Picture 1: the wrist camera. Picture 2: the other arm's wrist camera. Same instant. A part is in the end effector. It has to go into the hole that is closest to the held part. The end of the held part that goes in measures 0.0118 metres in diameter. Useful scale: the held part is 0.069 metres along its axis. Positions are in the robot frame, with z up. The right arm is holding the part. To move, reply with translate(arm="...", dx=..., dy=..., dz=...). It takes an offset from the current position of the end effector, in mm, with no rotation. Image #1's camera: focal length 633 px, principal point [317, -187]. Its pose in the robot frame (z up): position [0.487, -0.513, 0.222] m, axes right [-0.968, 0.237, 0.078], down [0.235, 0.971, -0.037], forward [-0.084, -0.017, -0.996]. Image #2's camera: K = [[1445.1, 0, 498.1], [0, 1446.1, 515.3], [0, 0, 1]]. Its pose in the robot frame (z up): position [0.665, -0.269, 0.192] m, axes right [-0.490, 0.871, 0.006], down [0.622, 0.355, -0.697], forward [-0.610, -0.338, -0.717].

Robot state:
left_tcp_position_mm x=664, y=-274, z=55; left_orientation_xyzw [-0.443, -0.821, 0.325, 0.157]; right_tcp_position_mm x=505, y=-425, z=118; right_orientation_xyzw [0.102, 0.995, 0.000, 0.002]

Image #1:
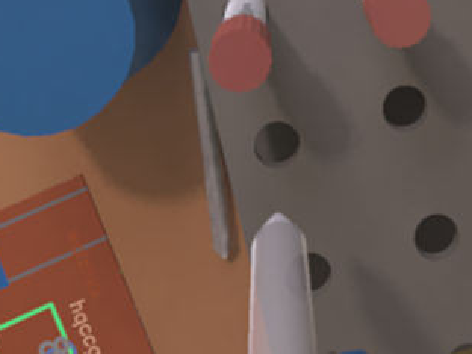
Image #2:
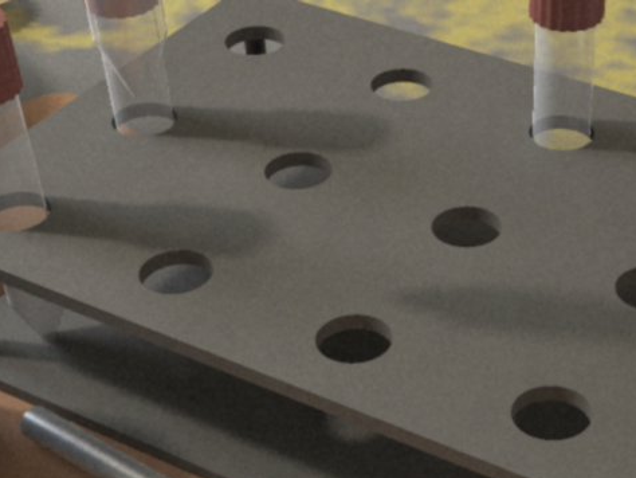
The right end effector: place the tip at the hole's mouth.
translate(arm="right", dx=0, dy=0, dz=-36)
